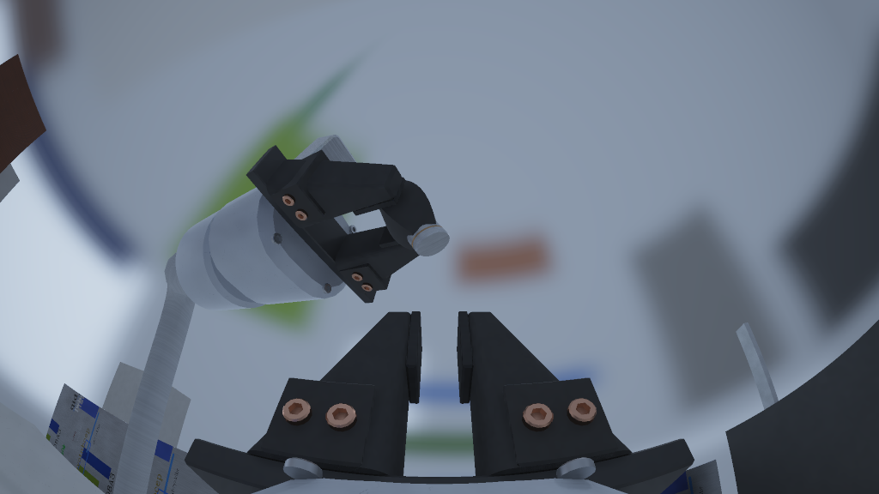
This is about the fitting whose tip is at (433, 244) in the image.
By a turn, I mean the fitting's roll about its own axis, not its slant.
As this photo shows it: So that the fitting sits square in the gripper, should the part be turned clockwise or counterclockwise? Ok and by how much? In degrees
Counterclockwise, 12°
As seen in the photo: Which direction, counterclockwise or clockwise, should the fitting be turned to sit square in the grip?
Counterclockwise
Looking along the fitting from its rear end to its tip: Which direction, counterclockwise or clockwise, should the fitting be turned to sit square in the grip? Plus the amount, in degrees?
Clockwise, 12°
